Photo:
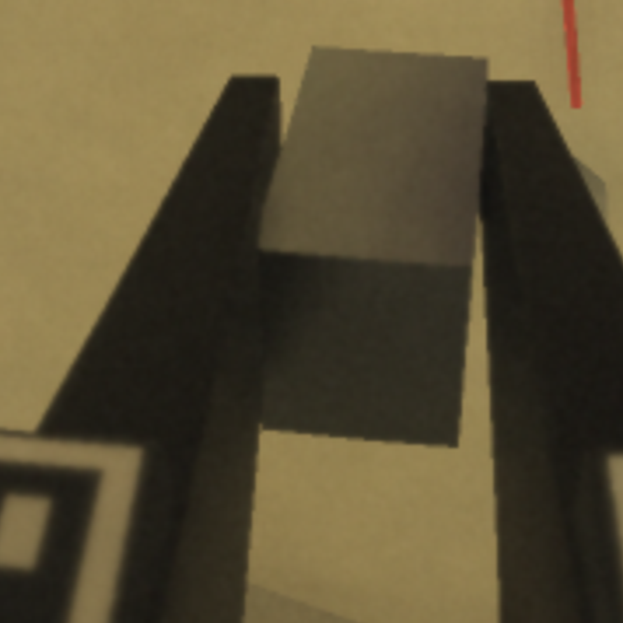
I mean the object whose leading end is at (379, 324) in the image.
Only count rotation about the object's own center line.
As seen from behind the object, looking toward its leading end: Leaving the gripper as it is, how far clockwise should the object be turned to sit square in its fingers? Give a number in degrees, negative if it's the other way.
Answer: -6
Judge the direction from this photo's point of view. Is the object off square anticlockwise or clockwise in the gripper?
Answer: Clockwise
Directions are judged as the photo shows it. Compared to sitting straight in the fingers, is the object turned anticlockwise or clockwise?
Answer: Clockwise
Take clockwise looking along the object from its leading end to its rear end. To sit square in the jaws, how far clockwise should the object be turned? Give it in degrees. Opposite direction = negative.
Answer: 6
